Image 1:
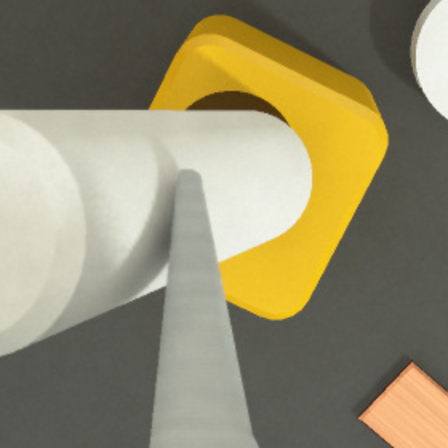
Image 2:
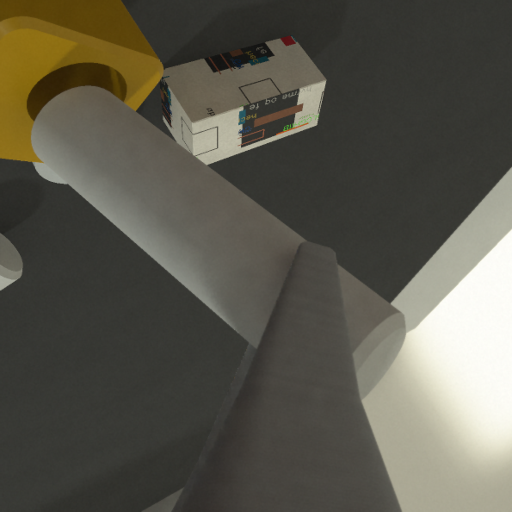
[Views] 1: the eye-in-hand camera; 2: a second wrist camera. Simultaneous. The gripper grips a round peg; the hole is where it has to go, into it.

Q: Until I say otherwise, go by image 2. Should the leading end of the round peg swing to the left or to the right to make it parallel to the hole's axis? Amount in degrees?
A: Right, 15°

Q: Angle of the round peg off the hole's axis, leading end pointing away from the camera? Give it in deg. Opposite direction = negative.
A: 9

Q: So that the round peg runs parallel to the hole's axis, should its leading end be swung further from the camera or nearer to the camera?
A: Nearer

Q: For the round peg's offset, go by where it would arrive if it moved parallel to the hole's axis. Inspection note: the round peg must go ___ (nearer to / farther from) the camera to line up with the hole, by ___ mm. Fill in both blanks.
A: Nearer to, 2.3 mm

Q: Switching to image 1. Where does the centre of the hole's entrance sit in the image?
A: [231, 154]

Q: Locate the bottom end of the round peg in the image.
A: [250, 176]

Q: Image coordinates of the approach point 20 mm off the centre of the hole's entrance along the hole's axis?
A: [225, 183]

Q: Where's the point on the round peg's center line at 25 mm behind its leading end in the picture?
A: [205, 185]

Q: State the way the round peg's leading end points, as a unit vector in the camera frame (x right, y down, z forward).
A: [0.24, 0.07, 0.97]

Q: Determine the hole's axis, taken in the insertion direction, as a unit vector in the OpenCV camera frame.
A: [0.00, -0.12, 0.99]

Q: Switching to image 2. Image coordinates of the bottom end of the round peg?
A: [74, 124]

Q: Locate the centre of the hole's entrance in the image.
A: [79, 98]

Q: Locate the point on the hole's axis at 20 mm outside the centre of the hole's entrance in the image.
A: [113, 158]

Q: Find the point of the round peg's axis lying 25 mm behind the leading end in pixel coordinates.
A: [139, 176]

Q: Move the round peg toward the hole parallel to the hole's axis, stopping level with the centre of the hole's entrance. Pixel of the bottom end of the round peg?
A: [66, 110]

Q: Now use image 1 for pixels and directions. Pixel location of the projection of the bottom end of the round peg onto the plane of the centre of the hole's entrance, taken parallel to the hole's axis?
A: [251, 169]

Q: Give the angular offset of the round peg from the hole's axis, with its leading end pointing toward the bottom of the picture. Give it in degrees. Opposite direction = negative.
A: 11

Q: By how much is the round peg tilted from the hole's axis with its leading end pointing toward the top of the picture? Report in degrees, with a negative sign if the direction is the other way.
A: -11
